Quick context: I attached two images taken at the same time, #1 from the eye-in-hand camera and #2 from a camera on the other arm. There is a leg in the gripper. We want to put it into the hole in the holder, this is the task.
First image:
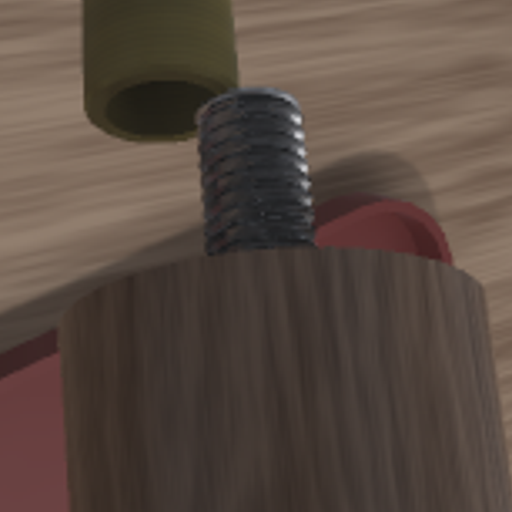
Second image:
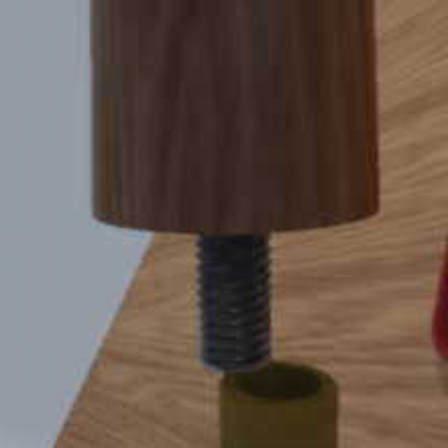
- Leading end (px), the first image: (248, 110)
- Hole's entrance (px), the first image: (162, 109)
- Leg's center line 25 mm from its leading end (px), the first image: (281, 457)
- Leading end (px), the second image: (234, 361)
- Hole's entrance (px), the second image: (277, 381)
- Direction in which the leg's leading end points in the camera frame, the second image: [0.03, 0.98, 0.21]
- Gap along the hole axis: 0.2 mm
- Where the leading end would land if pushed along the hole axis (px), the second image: (234, 362)
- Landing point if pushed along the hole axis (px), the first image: (247, 108)
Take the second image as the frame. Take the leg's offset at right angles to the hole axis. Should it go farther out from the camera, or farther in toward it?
Farther in toward the camera, 4.6 mm.
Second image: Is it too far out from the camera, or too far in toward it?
Too far out from the camera, 4.6 mm.
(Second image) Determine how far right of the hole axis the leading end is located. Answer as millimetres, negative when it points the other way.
-4.3
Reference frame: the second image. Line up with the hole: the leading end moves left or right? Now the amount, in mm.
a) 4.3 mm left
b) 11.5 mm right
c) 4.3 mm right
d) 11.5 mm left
c
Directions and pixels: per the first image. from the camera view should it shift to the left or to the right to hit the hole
to the left
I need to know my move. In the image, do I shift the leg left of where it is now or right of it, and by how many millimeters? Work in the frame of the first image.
Left of it, 6.3 mm
